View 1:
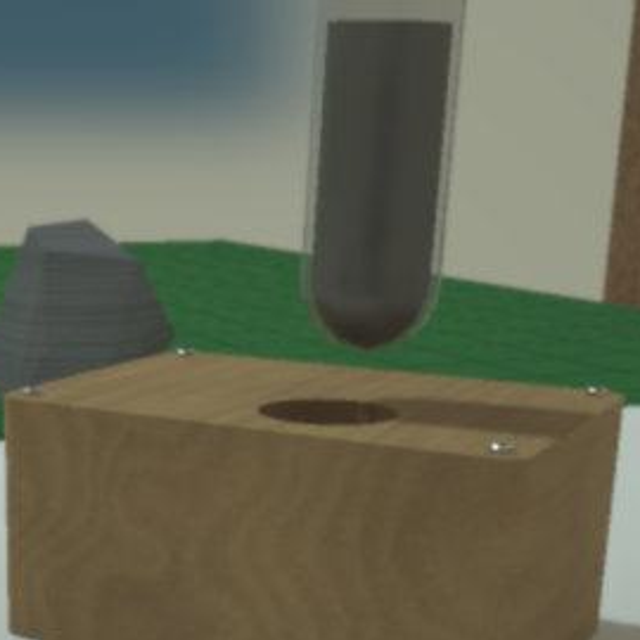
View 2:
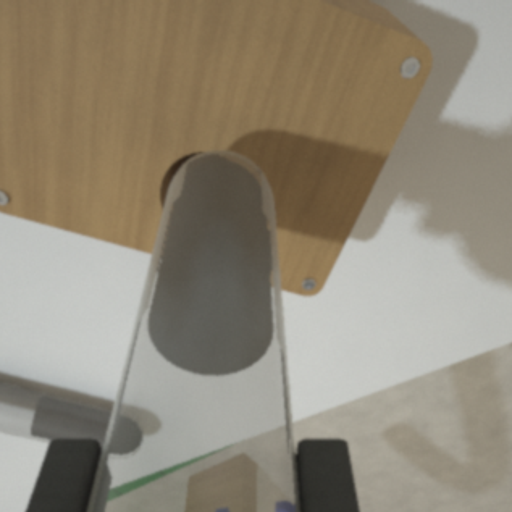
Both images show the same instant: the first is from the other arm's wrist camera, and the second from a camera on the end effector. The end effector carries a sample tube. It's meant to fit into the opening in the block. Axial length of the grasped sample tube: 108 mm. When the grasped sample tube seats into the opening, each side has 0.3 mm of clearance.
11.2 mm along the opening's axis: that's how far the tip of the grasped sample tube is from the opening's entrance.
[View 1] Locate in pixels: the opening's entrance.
(327, 411)
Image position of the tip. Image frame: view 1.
(364, 348)
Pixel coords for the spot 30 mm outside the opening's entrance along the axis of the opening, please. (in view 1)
(335, 254)
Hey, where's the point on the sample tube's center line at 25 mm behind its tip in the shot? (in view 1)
(374, 218)
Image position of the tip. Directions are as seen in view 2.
(222, 186)
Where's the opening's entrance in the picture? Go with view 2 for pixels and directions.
(206, 200)
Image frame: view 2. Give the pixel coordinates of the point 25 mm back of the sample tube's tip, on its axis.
(218, 233)
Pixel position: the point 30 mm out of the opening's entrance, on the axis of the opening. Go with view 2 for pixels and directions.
(196, 252)
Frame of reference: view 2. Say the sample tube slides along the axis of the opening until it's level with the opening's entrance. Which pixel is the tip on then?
(224, 170)
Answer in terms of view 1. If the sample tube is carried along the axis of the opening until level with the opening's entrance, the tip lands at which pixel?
(361, 405)
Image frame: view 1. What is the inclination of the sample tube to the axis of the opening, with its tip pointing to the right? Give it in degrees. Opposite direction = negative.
-1
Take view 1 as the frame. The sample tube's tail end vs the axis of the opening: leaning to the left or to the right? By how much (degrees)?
1° right
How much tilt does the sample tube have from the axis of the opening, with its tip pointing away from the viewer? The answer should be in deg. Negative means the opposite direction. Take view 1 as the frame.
1
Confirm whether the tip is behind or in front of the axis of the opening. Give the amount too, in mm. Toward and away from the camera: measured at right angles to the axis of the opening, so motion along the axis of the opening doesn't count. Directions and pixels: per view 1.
8.3 mm behind
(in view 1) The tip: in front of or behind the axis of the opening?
behind
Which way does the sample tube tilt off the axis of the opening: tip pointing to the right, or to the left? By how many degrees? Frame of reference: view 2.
1° left
